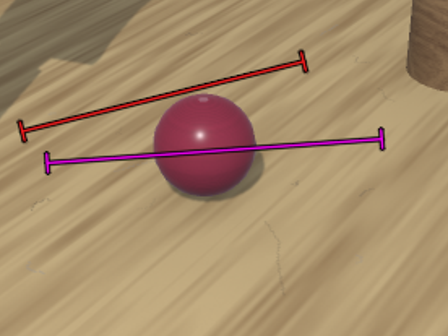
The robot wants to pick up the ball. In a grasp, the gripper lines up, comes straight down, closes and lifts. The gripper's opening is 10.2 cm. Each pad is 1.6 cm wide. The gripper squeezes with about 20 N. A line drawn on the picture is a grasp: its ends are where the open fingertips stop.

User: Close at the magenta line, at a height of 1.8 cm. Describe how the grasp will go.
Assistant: It's held firmly, and lifts cleanly.
